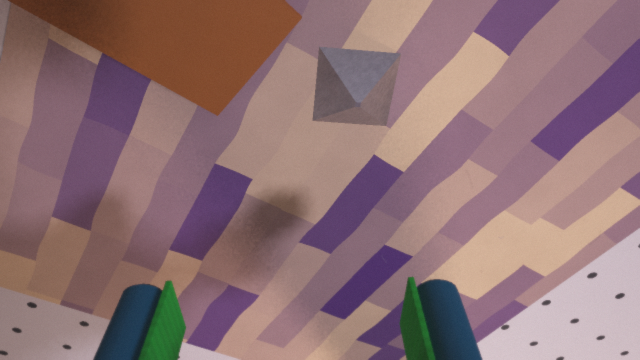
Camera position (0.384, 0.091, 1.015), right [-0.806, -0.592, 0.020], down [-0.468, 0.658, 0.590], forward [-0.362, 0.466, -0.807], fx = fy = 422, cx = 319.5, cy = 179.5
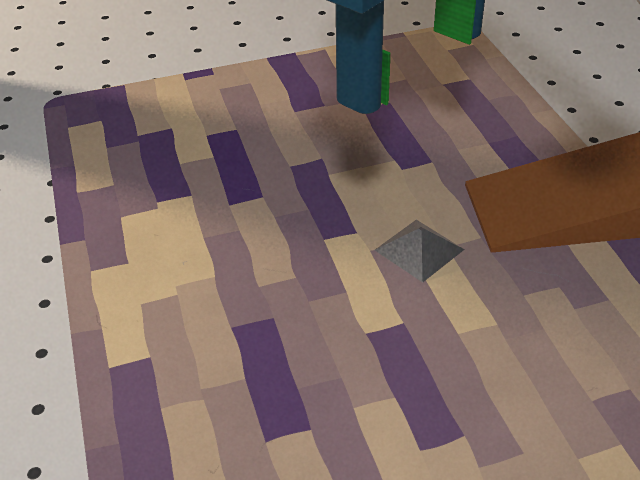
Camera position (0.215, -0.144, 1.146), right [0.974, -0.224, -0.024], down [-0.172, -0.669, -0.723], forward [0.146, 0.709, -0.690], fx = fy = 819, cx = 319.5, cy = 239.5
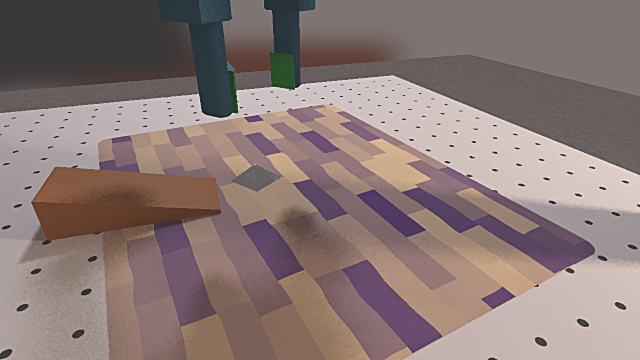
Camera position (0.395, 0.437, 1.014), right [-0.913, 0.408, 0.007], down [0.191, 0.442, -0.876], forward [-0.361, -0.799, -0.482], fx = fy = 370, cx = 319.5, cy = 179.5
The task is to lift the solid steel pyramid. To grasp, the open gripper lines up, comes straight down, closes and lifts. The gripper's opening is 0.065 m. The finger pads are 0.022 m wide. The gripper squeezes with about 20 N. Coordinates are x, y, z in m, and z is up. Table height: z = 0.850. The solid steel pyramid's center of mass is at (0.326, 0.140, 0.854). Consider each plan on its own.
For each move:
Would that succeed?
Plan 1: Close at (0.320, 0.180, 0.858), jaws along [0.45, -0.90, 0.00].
No.
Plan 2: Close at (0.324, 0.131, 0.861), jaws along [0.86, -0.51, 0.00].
No.
